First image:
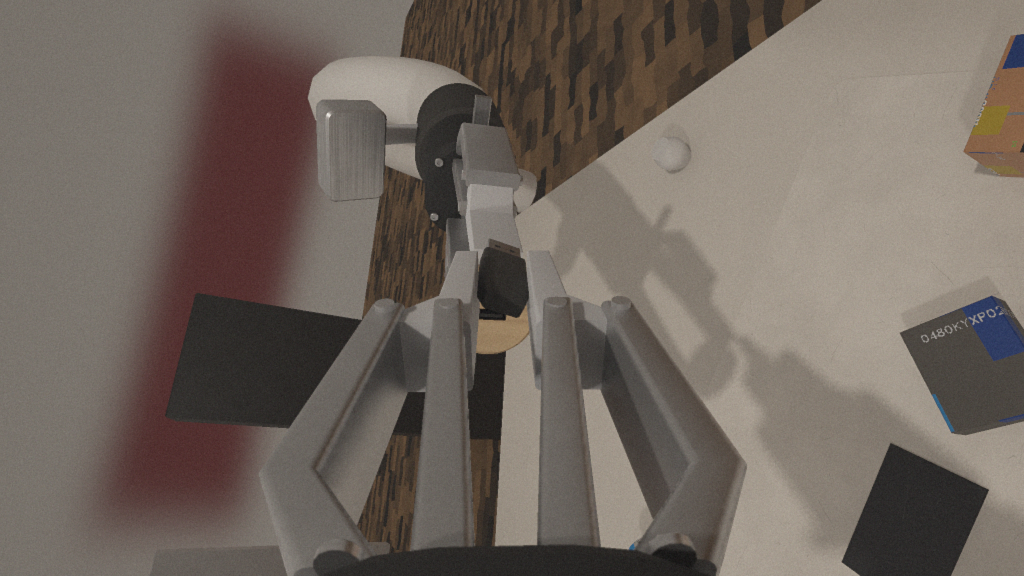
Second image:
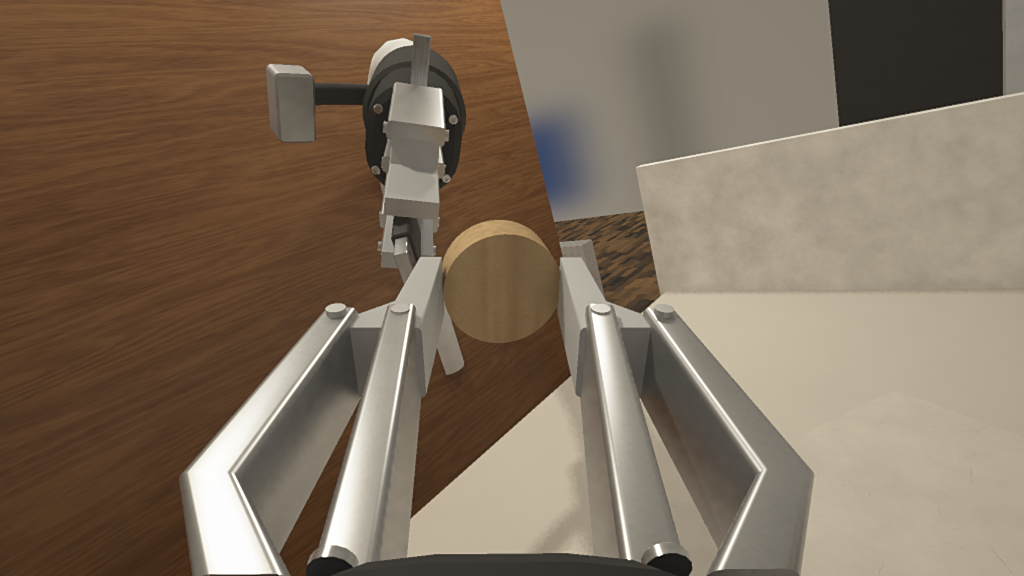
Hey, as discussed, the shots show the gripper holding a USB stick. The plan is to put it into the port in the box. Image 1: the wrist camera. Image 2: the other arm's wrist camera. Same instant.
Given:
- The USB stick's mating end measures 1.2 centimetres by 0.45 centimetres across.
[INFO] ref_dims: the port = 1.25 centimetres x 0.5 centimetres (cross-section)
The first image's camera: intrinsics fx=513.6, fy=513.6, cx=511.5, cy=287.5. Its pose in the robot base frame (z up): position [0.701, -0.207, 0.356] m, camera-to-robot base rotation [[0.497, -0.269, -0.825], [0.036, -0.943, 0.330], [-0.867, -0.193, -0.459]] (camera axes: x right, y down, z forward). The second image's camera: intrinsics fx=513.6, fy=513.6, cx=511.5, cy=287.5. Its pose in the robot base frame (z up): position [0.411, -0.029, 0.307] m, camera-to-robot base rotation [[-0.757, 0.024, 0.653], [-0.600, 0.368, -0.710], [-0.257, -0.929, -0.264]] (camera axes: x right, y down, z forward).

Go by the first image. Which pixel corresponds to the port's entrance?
[490, 314]

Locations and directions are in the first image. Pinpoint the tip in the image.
[502, 248]

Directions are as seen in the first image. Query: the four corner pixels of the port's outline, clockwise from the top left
[475, 308], [507, 309], [505, 320], [474, 319]

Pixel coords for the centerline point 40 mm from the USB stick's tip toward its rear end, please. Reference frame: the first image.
[503, 298]

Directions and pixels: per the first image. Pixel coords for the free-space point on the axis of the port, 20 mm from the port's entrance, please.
[497, 340]

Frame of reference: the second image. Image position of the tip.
[405, 269]

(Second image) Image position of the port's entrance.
[493, 269]

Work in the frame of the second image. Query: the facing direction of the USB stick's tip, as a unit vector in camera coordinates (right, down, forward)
[0.14, 0.53, -0.83]

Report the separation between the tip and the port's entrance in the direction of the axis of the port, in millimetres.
4.7 mm

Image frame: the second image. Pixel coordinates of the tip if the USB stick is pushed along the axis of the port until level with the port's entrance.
[405, 274]

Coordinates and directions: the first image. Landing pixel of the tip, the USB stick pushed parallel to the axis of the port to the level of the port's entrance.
[500, 244]

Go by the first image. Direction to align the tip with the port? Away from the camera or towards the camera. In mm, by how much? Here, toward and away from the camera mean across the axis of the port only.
Away, 26.8 mm

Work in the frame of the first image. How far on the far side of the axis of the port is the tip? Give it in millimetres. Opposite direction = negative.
-26.8

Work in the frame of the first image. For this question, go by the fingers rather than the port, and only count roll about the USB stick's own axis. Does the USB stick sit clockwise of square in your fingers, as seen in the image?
Yes

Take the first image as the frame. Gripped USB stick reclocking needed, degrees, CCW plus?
+20°

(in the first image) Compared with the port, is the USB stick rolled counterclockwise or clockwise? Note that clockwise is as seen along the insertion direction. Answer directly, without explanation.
Clockwise

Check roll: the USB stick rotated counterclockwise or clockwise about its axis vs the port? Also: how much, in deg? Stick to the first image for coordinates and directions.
Clockwise, 12°

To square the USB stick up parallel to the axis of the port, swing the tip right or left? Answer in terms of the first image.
Left

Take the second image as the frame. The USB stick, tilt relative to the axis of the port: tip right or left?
Left

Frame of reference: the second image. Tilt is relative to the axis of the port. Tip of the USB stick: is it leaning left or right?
Left.
